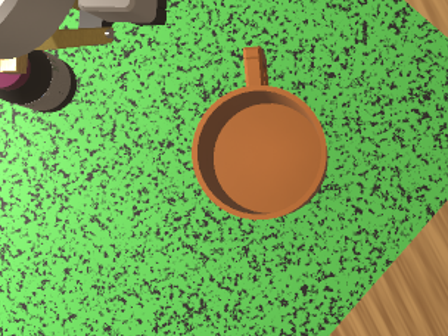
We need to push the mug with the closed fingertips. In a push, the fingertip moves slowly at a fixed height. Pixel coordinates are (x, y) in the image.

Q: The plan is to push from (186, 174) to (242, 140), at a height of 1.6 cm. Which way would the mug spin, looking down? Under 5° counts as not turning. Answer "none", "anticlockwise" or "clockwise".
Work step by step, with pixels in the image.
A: In the image, it goes mostly right.
The center of mass is at (264, 147).
The push's line passes above the center of mass.
Pushing right, above the center of mass, turns it clockwise.
Answer: clockwise
